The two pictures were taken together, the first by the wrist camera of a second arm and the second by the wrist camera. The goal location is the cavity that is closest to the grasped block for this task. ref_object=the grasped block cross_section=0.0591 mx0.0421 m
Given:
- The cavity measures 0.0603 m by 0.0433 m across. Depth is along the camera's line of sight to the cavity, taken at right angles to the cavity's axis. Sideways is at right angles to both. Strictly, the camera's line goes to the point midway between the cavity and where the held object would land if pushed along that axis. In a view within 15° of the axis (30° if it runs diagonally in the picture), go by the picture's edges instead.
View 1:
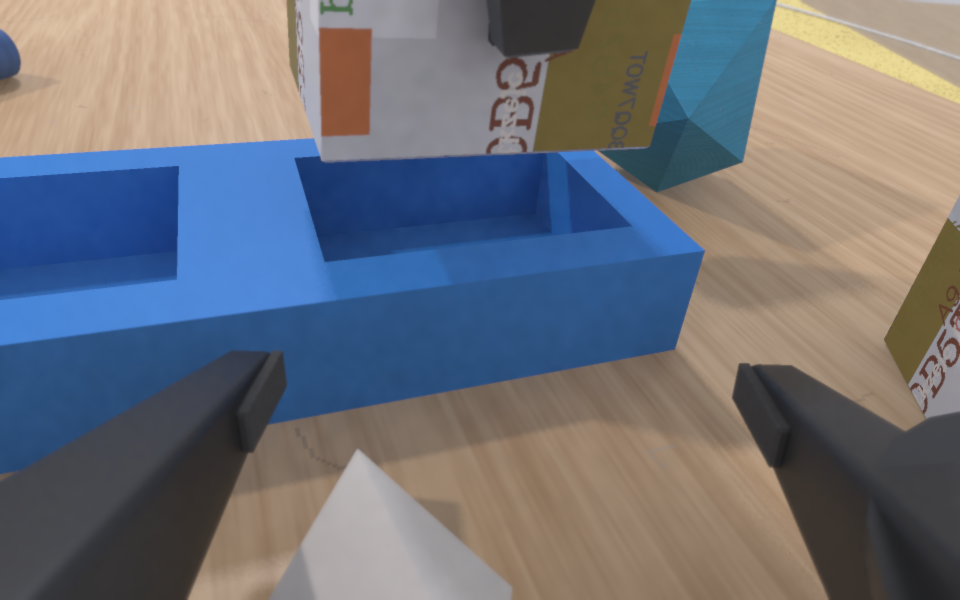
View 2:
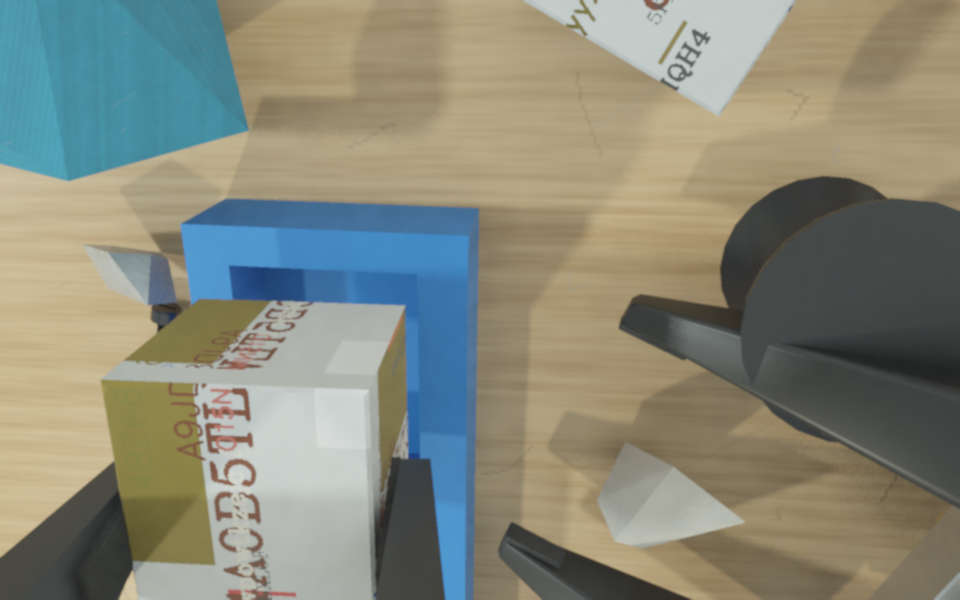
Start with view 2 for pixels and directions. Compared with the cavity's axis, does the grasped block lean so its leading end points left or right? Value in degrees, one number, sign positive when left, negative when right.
1.2

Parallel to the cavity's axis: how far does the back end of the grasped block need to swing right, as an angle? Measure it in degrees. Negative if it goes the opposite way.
-1.2

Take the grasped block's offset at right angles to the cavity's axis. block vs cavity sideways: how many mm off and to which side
1 mm, right

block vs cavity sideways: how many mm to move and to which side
1 mm, left

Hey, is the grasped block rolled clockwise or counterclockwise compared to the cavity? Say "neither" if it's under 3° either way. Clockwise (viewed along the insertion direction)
neither

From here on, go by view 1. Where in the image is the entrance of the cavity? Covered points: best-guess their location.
(455, 190)

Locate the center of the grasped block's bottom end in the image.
(461, 107)

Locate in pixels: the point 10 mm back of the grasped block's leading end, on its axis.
(466, 55)

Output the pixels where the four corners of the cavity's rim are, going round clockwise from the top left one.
(294, 157), (545, 140), (632, 226), (324, 262)

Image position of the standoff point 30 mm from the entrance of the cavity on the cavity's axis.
(463, 43)

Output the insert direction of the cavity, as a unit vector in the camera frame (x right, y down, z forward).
[-0.07, 0.82, 0.57]

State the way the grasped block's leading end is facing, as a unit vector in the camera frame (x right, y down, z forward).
[-0.12, 0.80, 0.59]

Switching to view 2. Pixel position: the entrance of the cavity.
(329, 388)

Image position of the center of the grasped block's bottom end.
(311, 429)

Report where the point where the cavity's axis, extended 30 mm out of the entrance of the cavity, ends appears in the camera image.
(287, 459)

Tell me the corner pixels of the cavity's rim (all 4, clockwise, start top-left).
(228, 265), (417, 274), (420, 499), (254, 487)

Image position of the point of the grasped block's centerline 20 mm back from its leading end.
(283, 481)

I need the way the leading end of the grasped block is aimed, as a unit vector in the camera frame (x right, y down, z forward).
[0.05, -0.34, 0.94]

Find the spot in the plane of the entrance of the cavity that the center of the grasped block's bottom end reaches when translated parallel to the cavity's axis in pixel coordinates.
(334, 389)

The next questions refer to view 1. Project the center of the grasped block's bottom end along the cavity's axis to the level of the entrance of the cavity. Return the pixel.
(456, 193)
